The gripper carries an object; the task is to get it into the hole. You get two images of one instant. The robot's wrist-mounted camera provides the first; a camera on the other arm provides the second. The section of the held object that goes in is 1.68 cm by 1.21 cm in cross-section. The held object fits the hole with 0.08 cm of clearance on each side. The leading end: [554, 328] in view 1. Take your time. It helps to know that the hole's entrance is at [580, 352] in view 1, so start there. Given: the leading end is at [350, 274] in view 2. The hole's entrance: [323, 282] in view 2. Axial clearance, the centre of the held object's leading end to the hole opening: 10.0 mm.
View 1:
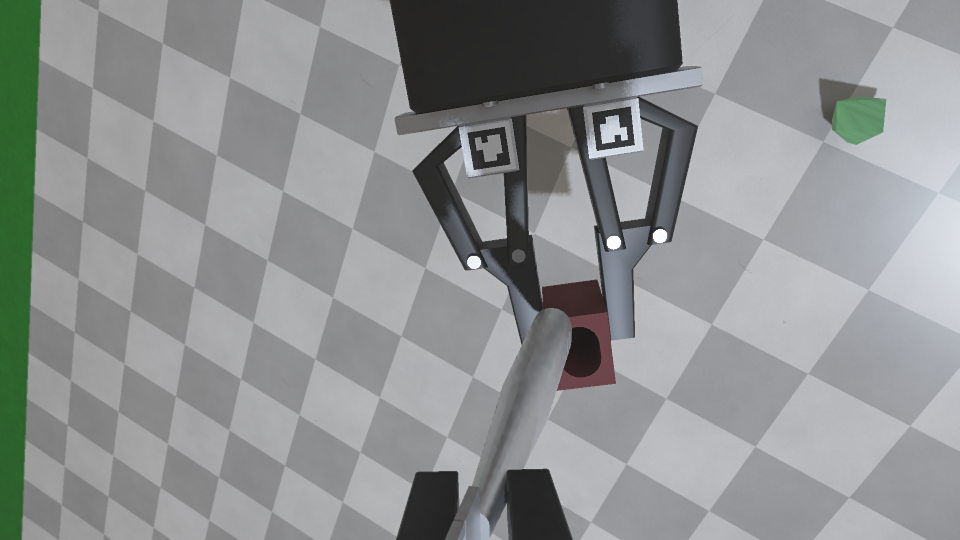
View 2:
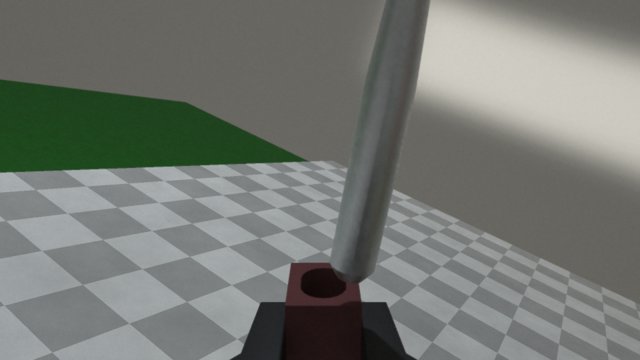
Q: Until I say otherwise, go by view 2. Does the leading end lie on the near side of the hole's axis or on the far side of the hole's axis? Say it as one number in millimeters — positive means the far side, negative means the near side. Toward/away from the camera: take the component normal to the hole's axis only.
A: -13
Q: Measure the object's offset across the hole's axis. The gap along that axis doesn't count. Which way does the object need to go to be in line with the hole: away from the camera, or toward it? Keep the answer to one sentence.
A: It needs to go away from the camera.
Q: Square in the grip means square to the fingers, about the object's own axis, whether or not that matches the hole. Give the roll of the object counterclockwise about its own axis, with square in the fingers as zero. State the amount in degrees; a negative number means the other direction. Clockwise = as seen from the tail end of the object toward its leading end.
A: 0
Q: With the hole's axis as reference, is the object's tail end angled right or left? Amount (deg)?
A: 10° right
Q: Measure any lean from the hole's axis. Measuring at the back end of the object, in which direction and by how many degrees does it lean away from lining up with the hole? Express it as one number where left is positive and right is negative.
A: -10°
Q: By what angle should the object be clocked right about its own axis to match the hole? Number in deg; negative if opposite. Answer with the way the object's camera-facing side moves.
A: 8
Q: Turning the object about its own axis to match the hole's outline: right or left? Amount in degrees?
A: 8° right
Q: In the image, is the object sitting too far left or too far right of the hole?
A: Right
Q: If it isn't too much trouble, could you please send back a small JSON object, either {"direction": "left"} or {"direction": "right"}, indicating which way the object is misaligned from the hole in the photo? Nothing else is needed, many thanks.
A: {"direction": "right"}
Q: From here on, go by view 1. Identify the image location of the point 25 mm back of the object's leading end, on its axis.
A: [541, 360]
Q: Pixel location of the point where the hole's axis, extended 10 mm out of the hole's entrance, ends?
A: [581, 364]
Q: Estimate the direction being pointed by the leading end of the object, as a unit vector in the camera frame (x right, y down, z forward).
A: [0.23, -0.29, 0.93]
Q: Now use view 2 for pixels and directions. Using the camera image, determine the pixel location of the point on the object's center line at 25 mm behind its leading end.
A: [368, 187]
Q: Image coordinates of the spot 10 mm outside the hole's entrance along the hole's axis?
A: [323, 252]
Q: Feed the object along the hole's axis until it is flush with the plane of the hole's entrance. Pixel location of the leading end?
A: [349, 306]
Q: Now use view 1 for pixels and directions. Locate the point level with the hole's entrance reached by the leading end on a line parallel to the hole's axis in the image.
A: [553, 317]
